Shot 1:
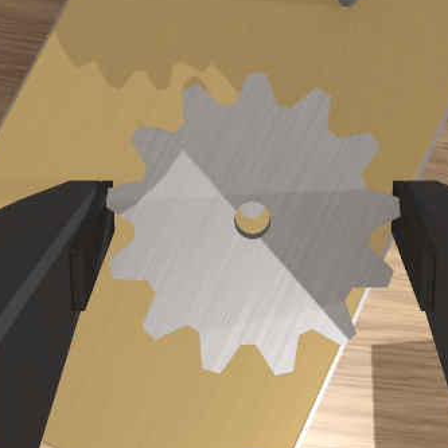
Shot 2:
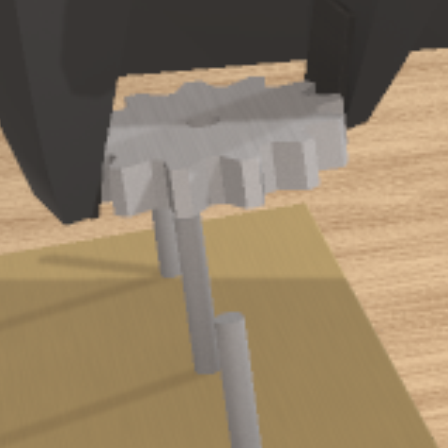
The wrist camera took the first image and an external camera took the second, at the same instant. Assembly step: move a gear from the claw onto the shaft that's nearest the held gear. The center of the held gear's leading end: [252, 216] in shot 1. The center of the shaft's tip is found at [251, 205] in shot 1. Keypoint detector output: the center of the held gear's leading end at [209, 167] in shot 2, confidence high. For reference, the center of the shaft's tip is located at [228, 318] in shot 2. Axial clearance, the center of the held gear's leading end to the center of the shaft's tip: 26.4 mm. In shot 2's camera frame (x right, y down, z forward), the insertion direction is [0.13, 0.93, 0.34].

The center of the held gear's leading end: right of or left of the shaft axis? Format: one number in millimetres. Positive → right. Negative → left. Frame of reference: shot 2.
+0.1
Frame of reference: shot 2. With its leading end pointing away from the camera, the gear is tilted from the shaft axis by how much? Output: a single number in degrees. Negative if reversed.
0
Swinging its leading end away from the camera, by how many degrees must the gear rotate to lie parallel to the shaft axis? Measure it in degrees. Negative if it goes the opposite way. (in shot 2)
0
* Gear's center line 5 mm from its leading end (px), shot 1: [252, 218]
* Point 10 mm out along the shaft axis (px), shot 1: [251, 208]
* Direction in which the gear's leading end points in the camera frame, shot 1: [0.00, 0.16, 0.99]
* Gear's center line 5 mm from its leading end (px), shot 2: [205, 138]
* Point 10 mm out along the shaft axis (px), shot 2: [221, 262]
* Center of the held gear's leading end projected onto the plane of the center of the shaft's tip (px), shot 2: [229, 317]
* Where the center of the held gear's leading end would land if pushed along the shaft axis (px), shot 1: [252, 205]
